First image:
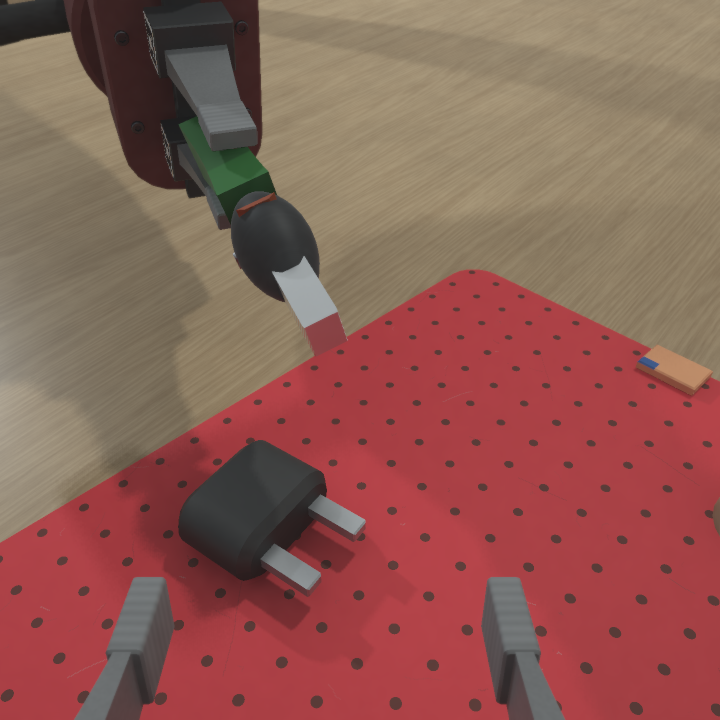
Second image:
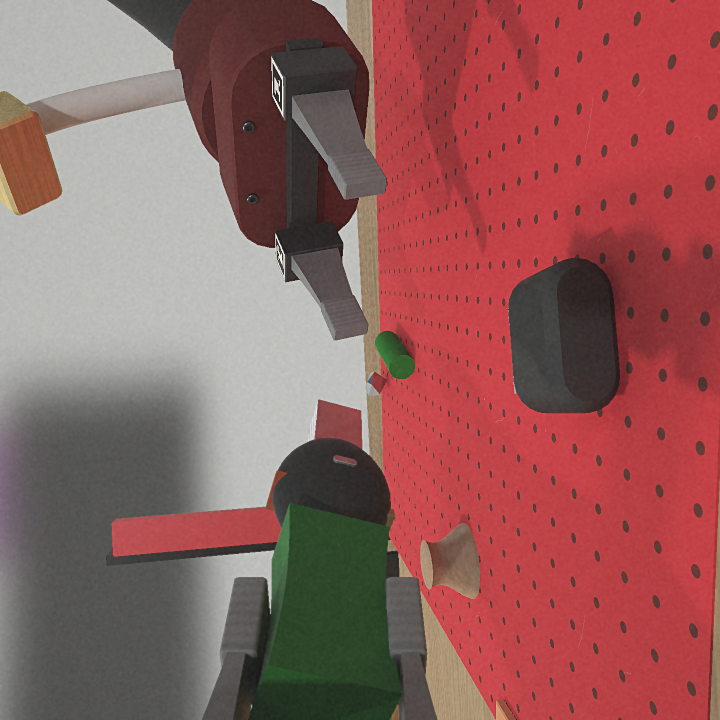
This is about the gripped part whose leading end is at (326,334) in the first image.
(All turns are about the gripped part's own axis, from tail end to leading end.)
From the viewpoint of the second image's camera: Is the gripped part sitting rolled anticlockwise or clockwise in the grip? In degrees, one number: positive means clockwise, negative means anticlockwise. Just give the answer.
+17
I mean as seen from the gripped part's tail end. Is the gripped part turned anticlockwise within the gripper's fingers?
No
